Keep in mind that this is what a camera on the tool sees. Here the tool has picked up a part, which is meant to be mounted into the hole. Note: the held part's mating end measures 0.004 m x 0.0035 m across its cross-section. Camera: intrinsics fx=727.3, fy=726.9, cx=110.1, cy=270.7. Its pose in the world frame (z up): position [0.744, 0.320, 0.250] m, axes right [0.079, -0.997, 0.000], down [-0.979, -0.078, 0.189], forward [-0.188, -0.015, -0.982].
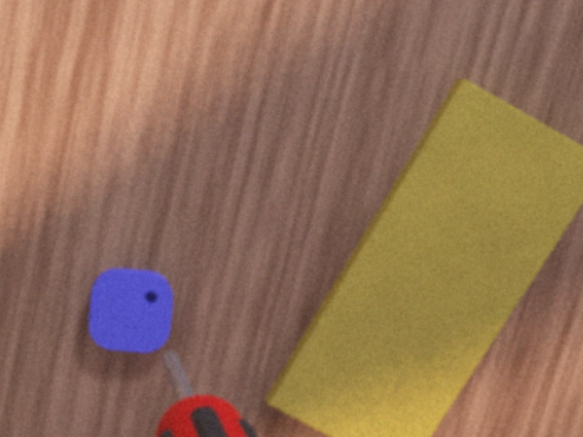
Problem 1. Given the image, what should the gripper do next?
Tilt the part's back end 3.0° left, pivoting on its tip. Turn it 4.8° clockwise, as seen from its back end. Move the part 2.6 mm down in the image. Then guide it straight in.
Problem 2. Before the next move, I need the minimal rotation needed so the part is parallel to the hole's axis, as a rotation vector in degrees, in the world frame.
[-3, 2, 0]
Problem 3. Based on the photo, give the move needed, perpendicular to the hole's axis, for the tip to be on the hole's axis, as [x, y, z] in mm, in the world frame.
[-2.6, 0.1, 0.0]
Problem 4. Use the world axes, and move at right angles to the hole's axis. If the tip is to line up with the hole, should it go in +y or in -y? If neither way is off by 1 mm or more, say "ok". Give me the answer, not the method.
ok
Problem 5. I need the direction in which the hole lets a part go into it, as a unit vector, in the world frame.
[0.00, 0.00, -1.00]
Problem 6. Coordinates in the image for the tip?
(169, 357)
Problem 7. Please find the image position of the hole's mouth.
(151, 298)
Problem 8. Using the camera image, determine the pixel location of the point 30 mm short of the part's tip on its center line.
(189, 408)
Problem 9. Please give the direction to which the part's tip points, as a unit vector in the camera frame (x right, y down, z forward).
[-0.05, -0.22, 0.97]
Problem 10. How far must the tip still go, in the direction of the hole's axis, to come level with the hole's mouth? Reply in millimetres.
Hard to tell when looking along the axis: probably 57 to 83 mm. A side view would settle it.
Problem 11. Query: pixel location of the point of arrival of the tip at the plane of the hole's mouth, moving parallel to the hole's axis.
(151, 290)
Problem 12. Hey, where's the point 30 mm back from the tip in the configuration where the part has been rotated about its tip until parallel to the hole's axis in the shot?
(181, 403)
